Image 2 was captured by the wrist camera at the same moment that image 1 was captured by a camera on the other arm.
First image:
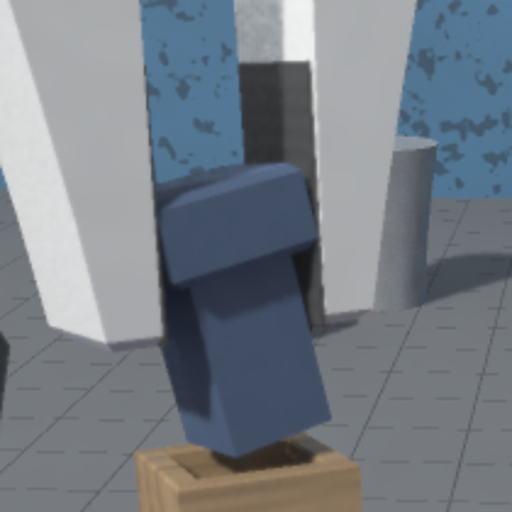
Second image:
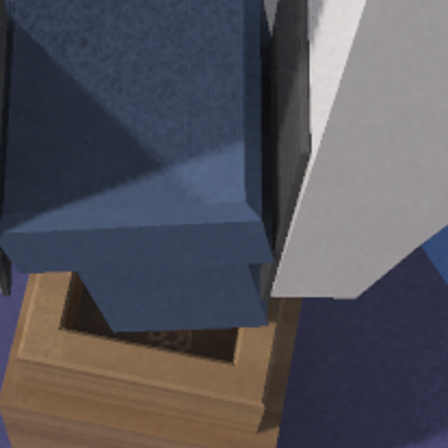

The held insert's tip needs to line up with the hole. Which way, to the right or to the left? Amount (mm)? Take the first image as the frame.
left, 2.0 mm

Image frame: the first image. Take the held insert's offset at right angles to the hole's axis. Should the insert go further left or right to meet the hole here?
left

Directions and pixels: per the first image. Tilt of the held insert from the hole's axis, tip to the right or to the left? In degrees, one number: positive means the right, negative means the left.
11

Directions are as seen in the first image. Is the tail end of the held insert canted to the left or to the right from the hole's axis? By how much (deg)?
left, 11 degrees

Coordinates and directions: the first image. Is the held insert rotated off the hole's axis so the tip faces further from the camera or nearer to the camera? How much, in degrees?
further, 3 degrees

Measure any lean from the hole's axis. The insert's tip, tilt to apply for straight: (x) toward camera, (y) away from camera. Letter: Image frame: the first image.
x

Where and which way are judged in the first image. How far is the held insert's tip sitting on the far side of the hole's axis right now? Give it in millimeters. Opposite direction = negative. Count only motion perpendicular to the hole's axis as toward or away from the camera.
0.7

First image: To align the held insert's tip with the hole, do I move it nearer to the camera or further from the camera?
nearer

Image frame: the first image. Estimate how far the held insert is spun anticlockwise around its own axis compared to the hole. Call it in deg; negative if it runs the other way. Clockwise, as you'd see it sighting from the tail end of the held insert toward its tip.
11
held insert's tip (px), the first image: (259, 431)
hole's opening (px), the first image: (243, 456)
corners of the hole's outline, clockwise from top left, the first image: (167, 452), (284, 437), (323, 461), (198, 478)
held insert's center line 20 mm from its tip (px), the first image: (216, 271)
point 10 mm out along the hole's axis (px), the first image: (238, 374)
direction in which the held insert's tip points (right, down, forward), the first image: [0.20, 0.93, 0.31]
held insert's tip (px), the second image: (190, 257)
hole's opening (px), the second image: (165, 264)
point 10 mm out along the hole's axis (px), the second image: (168, 225)
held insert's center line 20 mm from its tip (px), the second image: (151, 161)
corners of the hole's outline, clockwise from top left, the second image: (99, 170), (264, 202), (233, 361), (63, 327)
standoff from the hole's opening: 2.8 mm
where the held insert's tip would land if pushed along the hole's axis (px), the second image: (189, 267)
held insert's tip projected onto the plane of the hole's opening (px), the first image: (260, 454)
